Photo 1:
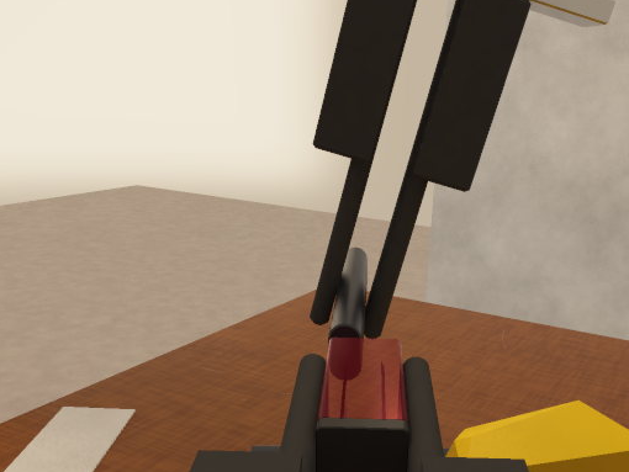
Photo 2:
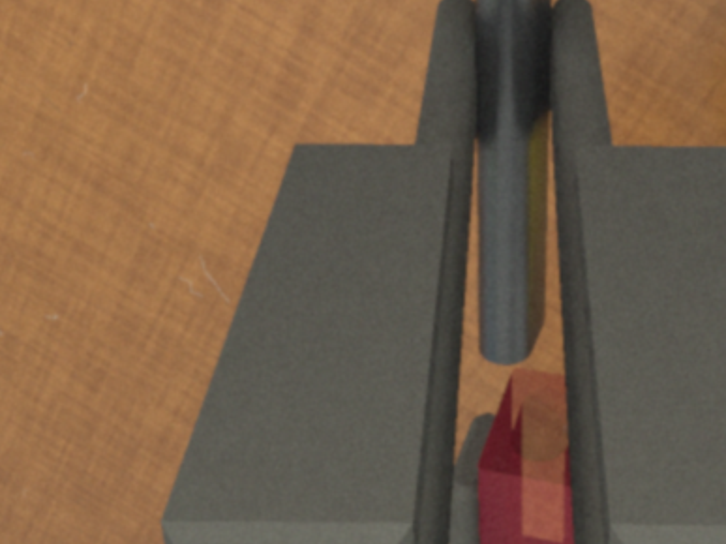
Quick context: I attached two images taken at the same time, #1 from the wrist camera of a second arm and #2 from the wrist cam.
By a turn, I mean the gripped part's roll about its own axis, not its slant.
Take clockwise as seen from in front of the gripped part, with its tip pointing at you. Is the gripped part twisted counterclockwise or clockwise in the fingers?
Counterclockwise
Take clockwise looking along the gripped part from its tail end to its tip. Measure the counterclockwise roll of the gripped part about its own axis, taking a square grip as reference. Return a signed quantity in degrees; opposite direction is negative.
-16.2
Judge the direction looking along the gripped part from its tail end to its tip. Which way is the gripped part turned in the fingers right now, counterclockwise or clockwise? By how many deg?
16.2° clockwise
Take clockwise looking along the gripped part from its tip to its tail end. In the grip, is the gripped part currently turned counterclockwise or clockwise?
Counterclockwise
